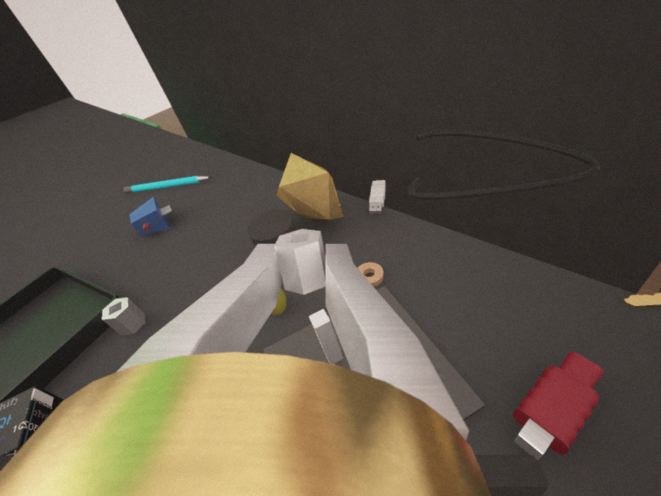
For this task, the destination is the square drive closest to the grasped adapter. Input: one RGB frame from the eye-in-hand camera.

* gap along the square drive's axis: 0.032 m
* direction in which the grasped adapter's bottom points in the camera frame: [0.15, 0.90, 0.41]
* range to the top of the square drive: 18.0 cm
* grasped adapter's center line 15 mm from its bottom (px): (301, 255)
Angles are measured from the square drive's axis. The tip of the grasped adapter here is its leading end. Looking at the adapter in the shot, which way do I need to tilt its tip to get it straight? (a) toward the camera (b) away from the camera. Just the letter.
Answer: b
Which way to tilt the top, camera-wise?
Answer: Toward the camera.
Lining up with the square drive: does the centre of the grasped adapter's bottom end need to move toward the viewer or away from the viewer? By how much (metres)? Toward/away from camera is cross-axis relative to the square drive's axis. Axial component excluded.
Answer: away, 0.001 m
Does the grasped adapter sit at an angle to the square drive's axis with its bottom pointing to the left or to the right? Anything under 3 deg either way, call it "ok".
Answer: left
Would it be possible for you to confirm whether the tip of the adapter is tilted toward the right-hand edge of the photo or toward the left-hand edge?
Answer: It is tilted toward the left-hand edge.
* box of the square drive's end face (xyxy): [308, 308, 330, 328]
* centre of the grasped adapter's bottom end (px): (307, 282)
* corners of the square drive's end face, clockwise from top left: (308, 316), (323, 308), (330, 320), (314, 328)
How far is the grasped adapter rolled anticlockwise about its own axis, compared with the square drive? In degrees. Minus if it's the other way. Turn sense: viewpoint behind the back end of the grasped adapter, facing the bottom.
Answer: -26
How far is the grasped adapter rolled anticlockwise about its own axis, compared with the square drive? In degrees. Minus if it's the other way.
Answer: -26
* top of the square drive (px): (319, 318)
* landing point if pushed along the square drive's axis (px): (321, 319)
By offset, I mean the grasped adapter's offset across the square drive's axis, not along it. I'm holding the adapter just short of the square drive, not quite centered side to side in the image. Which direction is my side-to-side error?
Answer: Rightward.
